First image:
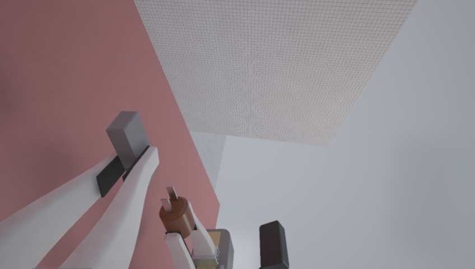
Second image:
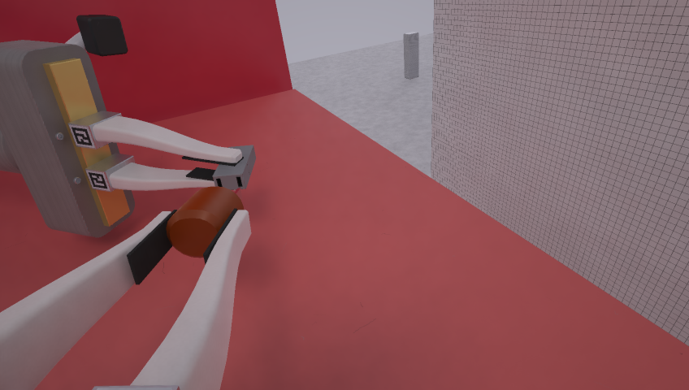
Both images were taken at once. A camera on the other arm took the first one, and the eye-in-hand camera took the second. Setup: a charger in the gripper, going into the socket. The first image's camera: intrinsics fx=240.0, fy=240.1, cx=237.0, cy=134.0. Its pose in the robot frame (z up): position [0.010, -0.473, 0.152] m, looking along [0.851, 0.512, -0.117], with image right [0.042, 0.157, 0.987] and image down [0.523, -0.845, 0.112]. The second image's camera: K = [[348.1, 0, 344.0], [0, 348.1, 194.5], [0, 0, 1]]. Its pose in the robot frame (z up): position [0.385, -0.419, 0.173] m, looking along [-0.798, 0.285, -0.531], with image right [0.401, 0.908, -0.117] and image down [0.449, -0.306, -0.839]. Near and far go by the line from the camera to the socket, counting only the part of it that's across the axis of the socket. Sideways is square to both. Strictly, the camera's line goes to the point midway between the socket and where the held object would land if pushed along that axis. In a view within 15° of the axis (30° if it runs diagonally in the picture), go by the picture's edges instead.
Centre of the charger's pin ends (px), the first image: [167, 192]
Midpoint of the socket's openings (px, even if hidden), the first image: [146, 176]
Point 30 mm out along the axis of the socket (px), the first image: [156, 200]
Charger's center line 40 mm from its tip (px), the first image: [179, 222]
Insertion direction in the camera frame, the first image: [-0.03, -0.77, -0.64]
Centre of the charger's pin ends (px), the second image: [229, 193]
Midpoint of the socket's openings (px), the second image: [229, 182]
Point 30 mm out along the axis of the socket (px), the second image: [219, 206]
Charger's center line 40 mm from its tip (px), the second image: [202, 227]
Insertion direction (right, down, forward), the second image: [-0.09, -0.49, 0.87]
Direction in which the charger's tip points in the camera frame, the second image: [0.00, -0.40, 0.92]
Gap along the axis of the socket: 28.3 mm
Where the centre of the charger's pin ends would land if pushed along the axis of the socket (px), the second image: [238, 171]
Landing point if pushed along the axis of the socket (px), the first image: [158, 169]
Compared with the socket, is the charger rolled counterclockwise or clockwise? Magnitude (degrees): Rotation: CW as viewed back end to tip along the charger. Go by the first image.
0 deg
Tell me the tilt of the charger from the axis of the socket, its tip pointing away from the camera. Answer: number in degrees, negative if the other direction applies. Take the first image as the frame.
8
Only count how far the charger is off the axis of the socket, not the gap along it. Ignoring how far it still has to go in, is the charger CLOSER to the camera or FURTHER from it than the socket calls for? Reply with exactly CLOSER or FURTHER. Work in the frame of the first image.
FURTHER
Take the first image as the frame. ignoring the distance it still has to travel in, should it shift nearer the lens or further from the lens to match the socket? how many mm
nearer the lens, 1.6 mm
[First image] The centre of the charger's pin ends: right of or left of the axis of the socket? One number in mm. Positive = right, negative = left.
9.9
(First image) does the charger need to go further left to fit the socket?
yes
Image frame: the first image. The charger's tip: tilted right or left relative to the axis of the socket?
Left
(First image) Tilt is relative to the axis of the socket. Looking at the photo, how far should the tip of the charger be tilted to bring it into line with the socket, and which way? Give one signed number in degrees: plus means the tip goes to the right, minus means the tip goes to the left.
2°
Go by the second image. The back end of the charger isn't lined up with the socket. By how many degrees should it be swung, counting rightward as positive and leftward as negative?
+8°
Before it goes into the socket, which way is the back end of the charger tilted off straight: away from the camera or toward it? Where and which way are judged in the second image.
The back end is tilted 3° toward the camera.
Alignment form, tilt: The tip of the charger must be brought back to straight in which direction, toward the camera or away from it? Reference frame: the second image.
The tip must be brought back 3° toward the camera.
